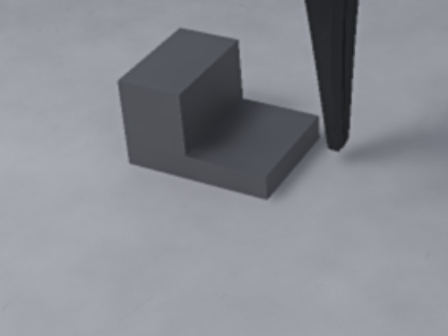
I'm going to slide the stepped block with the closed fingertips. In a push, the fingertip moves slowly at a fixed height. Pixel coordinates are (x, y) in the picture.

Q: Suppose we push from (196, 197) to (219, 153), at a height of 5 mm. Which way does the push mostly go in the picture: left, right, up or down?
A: up

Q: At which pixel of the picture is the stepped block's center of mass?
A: (202, 113)

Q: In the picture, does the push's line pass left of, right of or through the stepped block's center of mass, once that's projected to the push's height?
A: Right of it

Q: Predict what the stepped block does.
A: It slides, and turns counterclockwise by about 15° (seen from above).
